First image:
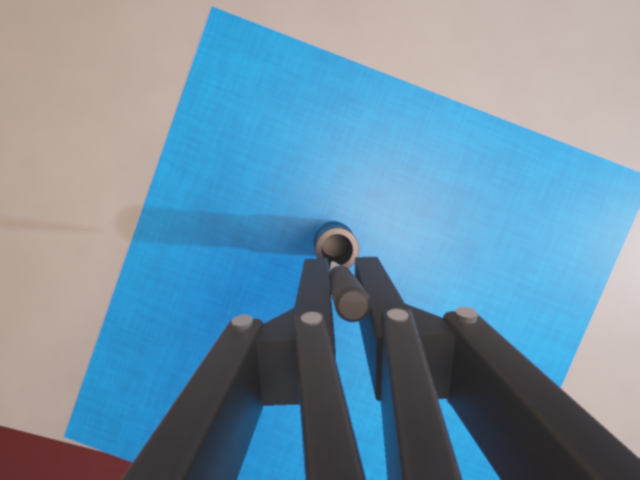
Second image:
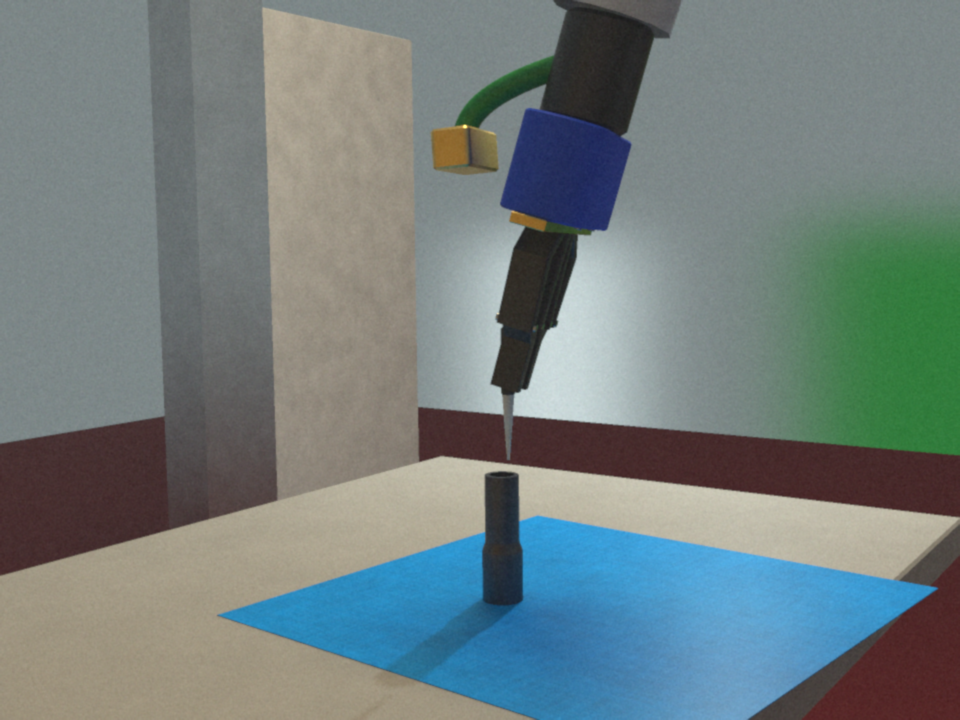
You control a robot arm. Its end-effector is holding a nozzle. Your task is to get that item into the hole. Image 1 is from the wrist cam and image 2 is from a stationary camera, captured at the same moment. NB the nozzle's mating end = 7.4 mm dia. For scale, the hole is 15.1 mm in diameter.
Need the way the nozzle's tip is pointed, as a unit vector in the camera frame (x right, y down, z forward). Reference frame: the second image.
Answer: [0.01, 1.00, 0.07]

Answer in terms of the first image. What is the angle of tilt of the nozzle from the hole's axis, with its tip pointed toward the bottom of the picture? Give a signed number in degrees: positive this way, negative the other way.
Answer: 0

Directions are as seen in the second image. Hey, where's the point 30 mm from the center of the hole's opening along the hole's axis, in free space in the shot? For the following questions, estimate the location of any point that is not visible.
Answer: (501, 425)

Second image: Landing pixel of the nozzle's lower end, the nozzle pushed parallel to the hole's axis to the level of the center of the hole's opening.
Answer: (508, 475)

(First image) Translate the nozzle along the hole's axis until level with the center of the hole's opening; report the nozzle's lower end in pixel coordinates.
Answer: (332, 260)

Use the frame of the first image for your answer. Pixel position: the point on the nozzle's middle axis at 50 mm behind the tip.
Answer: (342, 283)

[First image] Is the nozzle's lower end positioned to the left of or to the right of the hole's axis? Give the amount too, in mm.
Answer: left, 2.3 mm

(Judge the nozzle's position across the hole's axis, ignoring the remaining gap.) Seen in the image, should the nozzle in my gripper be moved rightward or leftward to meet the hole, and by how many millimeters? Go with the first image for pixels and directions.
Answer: Rightward, 2.3 mm

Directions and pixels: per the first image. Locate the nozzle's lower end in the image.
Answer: (332, 263)

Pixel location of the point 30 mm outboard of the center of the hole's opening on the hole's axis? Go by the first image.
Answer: (340, 257)

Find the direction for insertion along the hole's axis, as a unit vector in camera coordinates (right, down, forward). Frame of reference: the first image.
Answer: [0.01, -0.07, 1.00]

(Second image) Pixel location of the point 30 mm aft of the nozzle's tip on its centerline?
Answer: (508, 409)

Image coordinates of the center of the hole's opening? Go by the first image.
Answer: (337, 249)

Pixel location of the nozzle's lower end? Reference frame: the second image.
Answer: (508, 459)

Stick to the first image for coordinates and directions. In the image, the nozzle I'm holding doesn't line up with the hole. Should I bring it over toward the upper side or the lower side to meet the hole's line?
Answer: upper

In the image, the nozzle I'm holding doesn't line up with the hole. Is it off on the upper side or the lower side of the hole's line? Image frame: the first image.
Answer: lower

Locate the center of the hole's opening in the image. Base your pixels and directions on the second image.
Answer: (501, 474)

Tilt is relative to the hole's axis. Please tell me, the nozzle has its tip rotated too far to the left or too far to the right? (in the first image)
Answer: Too far to the left.

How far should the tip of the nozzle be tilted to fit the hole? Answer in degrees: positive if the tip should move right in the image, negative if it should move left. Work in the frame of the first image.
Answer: +2°

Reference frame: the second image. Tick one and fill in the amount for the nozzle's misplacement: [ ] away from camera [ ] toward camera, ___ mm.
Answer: Toward camera, 3.8 mm
